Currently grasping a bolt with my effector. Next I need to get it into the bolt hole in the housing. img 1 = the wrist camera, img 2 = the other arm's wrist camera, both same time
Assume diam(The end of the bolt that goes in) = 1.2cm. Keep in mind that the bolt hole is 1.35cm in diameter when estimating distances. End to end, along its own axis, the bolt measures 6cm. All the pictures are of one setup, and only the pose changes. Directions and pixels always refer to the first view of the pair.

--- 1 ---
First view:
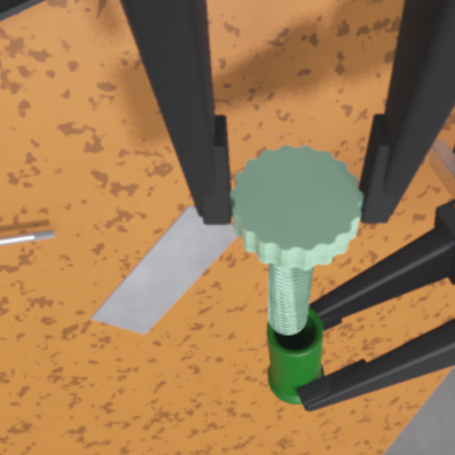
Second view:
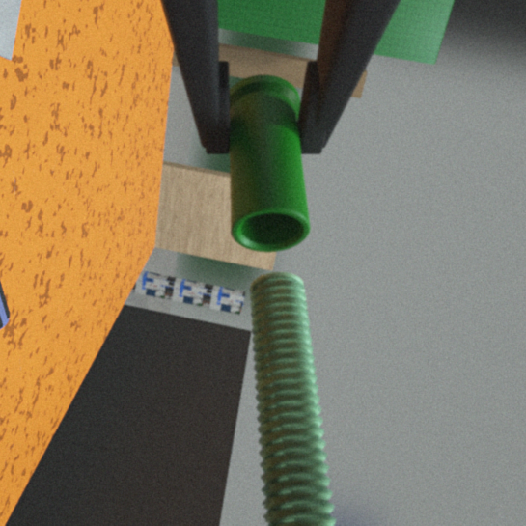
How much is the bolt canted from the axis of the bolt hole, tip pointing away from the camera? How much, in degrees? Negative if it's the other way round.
0

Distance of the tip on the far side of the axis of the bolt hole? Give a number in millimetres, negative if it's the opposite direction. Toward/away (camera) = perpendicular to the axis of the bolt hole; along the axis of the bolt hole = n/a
-1.6
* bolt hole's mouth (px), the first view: (294, 328)
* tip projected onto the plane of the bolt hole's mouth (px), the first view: (288, 333)
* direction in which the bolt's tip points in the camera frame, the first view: [0.00, 0.54, 0.84]

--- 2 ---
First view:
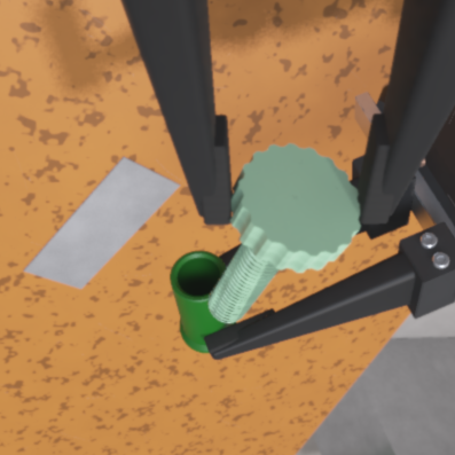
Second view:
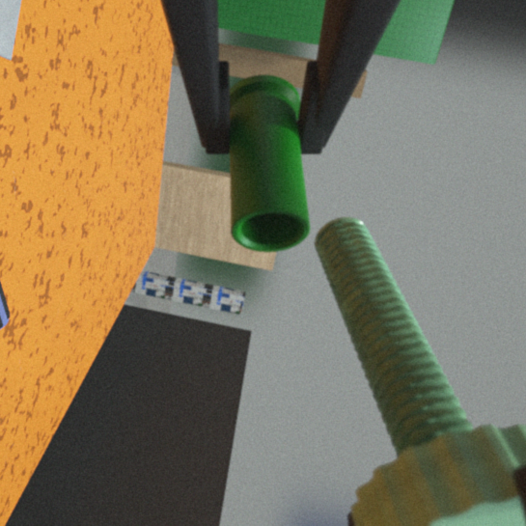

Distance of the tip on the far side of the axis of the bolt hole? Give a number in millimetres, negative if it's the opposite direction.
-13.6
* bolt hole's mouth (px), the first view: (198, 275)
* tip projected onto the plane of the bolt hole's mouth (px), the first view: (227, 310)
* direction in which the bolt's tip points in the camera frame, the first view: [-0.32, 0.47, 0.82]

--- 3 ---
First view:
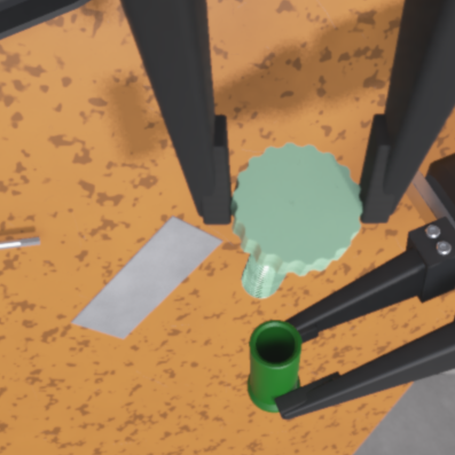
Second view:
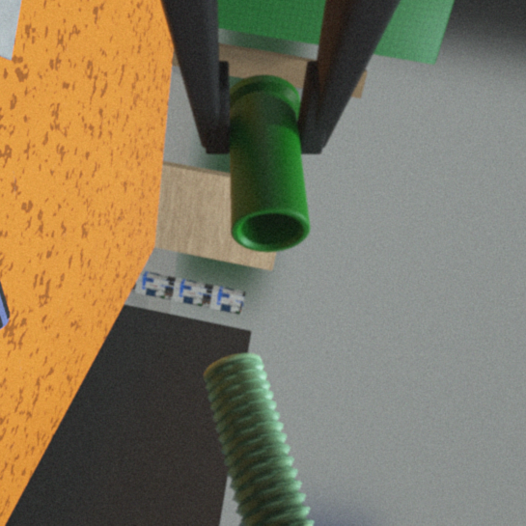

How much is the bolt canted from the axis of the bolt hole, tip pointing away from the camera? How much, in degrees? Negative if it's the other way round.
12

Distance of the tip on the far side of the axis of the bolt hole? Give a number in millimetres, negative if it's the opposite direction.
7.6
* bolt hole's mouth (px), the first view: (275, 343)
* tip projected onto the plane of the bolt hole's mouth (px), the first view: (260, 322)
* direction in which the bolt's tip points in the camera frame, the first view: [-0.14, 0.34, 0.93]

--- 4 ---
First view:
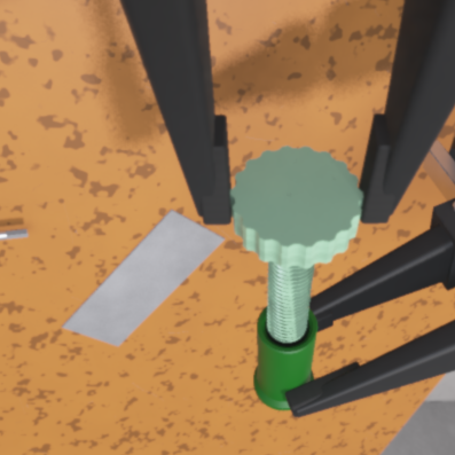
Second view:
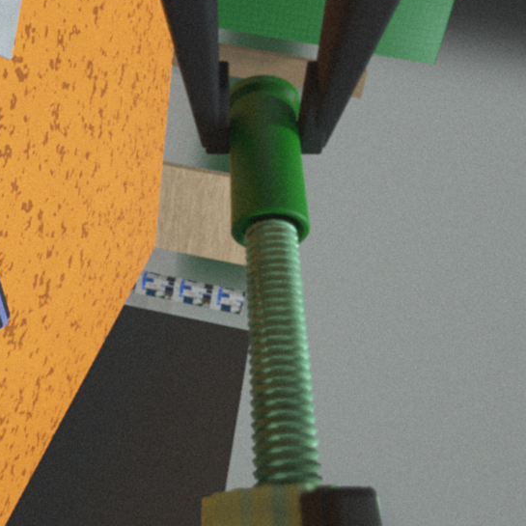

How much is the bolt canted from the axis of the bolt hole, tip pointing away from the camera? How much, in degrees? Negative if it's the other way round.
0

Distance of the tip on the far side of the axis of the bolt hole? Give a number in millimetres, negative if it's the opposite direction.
-0.1
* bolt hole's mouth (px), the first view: (287, 324)
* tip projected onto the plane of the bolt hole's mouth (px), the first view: (286, 325)
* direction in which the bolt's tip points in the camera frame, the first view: [0.00, 0.59, 0.81]

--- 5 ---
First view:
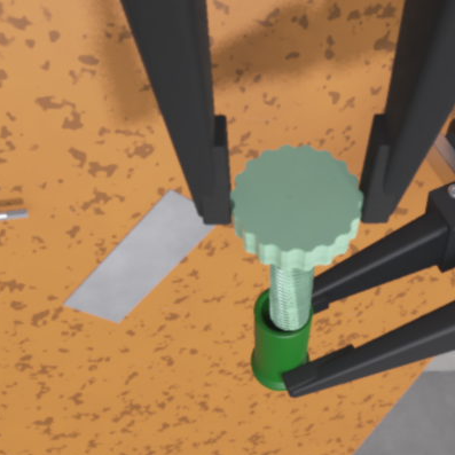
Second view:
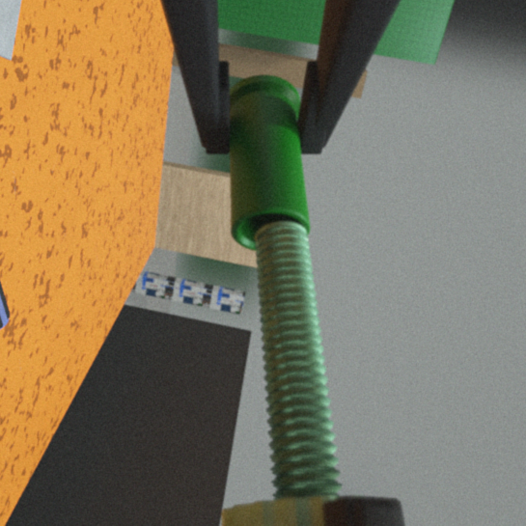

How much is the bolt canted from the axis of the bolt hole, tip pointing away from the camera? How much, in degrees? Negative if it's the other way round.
2

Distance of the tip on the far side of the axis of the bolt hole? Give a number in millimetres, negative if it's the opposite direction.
-1.5
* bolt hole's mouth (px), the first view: (283, 309)
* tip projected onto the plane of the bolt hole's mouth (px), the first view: (289, 314)
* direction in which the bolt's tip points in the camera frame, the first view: [0.01, 0.52, 0.85]

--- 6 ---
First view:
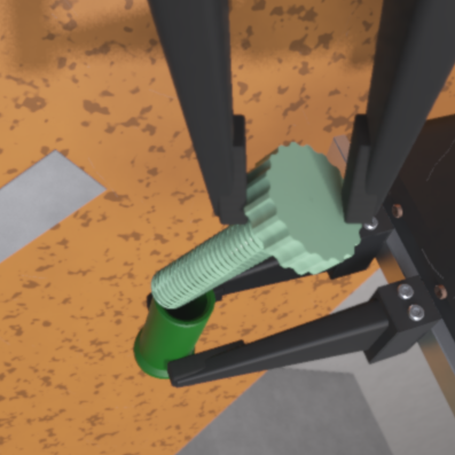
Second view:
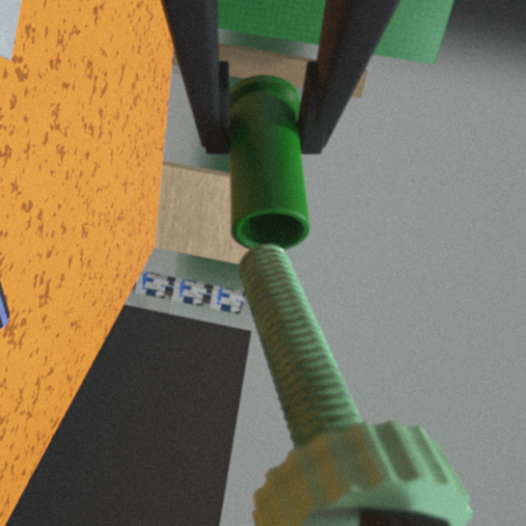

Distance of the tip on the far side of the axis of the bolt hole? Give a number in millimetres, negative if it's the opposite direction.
-1.9
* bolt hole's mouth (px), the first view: (185, 297)
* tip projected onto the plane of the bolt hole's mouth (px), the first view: (165, 296)
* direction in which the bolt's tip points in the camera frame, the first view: [-0.64, 0.38, 0.67]
